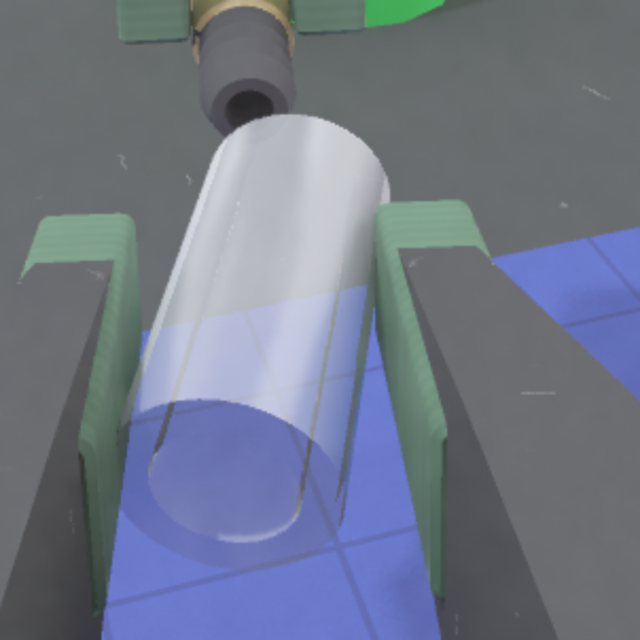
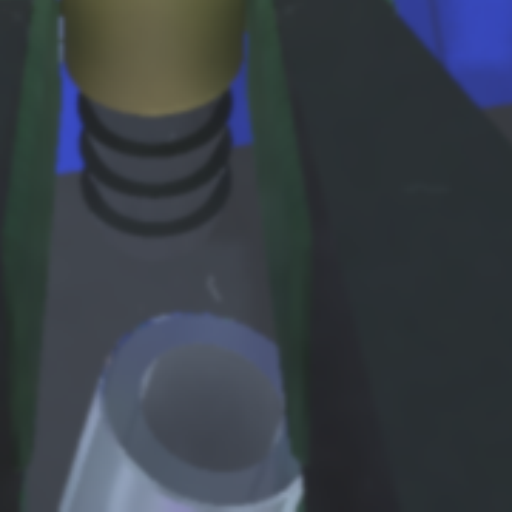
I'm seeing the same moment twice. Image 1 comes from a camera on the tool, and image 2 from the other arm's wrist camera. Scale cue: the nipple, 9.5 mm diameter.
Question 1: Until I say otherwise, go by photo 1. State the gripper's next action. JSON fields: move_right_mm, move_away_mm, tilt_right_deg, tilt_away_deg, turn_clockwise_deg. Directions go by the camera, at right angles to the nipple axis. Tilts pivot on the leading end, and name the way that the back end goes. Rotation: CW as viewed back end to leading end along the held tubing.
{"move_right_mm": -3.6, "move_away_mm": 1.7, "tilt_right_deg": 13, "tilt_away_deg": 0, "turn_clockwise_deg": 0}
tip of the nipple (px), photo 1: (249, 111)
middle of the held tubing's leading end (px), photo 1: (299, 189)
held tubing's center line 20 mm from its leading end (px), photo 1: (257, 356)
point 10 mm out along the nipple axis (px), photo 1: (255, 170)
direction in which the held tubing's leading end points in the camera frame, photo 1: [0.17, -0.50, 0.85]
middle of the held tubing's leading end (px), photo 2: (211, 405)
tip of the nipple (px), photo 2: (156, 214)
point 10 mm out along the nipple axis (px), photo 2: (158, 321)
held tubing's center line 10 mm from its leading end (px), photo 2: (178, 494)
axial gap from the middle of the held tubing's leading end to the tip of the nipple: 16.1 mm
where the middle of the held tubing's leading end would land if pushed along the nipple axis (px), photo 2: (212, 236)
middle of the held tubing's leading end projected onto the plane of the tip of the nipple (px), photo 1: (285, 92)
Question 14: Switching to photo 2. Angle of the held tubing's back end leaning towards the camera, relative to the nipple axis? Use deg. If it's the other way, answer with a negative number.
-1
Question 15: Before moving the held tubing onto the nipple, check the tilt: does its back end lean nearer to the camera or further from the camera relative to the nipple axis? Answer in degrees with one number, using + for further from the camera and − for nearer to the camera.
+1
